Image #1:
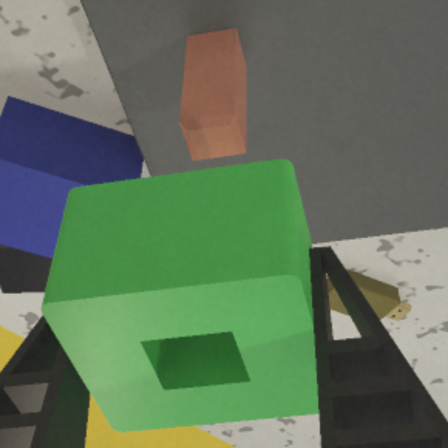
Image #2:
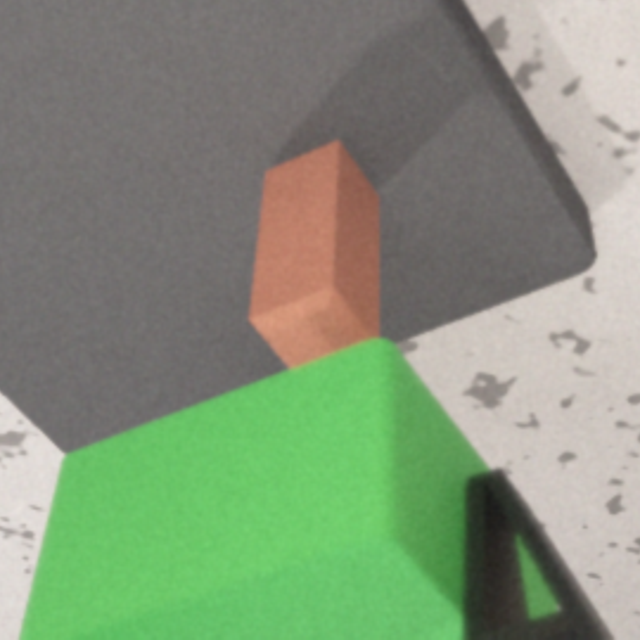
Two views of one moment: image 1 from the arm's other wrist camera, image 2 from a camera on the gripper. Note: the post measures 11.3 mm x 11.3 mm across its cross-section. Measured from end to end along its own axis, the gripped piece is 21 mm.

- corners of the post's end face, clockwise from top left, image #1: (187, 130), (229, 124), (238, 154), (197, 160)
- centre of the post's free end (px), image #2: (314, 342)
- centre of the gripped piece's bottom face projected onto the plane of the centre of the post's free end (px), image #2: (320, 336)
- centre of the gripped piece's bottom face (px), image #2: (312, 505)
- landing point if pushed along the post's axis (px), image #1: (208, 145)
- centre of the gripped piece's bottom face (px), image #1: (202, 244)
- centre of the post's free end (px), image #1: (213, 142)
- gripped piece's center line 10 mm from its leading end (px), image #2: (307, 594)
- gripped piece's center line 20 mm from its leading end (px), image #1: (197, 354)
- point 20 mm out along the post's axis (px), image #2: (306, 484)
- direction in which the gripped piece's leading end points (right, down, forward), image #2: [0.01, -0.57, 0.82]
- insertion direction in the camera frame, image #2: [0.01, -0.57, 0.82]
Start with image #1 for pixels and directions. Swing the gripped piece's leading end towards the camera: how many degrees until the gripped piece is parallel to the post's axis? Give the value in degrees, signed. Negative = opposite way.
0
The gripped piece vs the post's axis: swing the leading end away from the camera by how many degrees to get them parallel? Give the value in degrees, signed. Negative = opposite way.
0
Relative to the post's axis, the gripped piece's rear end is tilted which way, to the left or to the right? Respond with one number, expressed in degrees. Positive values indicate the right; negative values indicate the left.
0
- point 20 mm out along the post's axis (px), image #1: (209, 225)
